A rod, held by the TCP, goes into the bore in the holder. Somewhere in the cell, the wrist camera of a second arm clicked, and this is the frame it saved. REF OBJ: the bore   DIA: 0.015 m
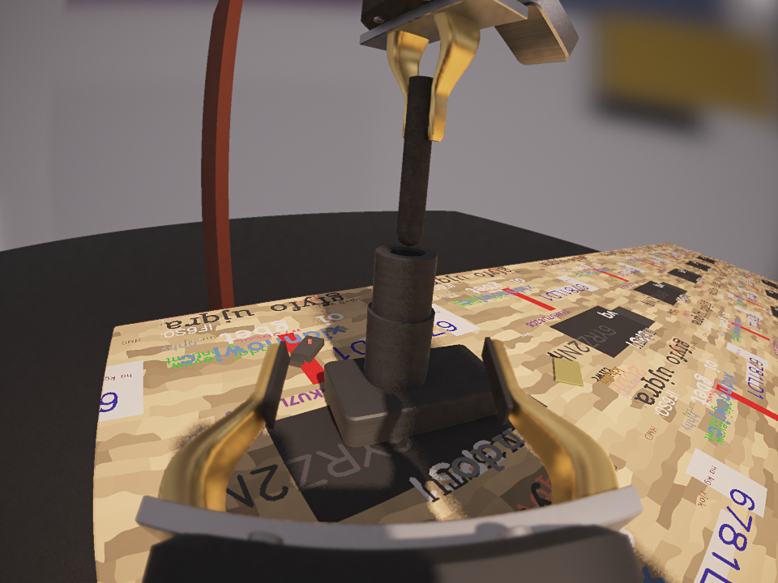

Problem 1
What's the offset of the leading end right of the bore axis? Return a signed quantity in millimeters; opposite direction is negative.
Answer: 0.6

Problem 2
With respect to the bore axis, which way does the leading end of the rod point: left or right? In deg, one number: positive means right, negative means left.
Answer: 0
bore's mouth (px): (406, 251)
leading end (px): (408, 245)
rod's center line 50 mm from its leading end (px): (418, 131)
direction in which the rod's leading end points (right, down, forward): [-0.08, 0.94, 0.35]
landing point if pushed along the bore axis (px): (408, 251)
